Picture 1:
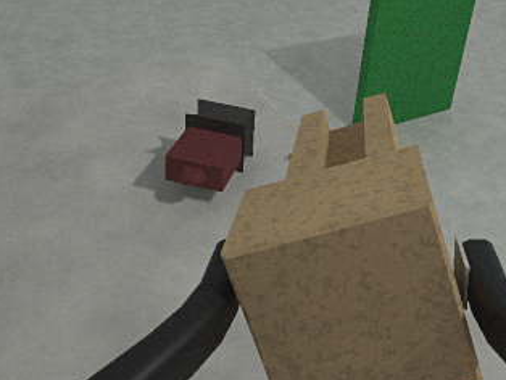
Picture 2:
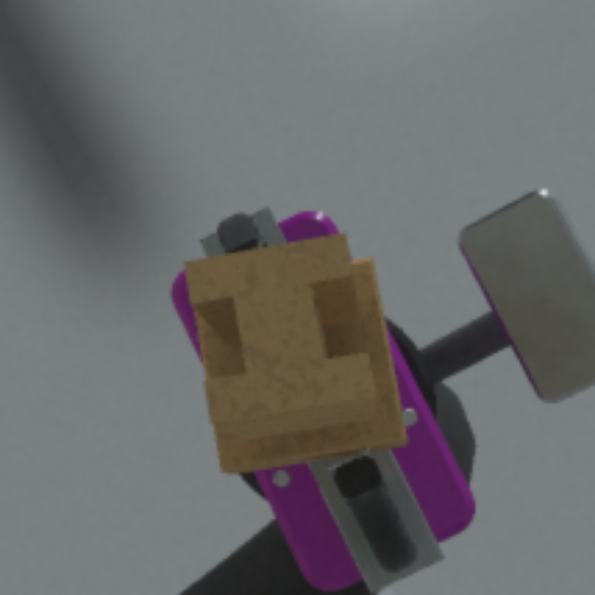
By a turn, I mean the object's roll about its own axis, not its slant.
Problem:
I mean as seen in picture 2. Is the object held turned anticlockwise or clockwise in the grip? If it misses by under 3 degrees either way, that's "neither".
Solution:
Clockwise
